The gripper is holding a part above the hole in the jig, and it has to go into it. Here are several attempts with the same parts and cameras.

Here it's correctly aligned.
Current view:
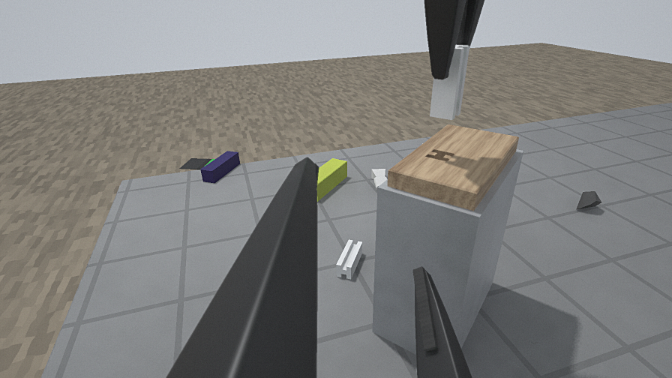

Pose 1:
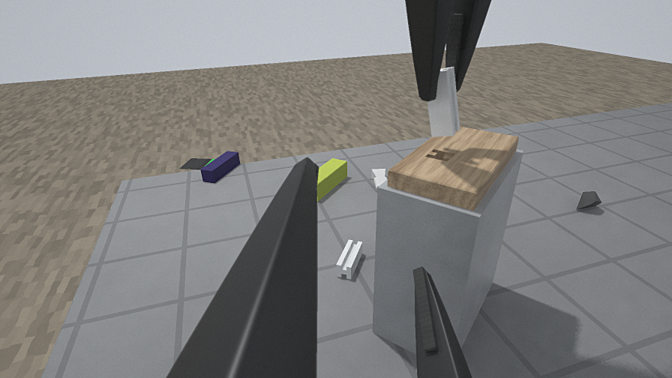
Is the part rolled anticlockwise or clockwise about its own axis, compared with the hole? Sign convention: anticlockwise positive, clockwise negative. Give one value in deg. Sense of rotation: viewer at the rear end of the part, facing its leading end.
1.8
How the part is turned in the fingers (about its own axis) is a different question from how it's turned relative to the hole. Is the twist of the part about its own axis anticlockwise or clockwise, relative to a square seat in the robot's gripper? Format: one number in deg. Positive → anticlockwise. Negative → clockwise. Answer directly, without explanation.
15.4
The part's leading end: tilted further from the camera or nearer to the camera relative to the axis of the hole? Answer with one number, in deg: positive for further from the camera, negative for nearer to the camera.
-4.9
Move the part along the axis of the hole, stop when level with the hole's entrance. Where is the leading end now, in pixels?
(443, 150)
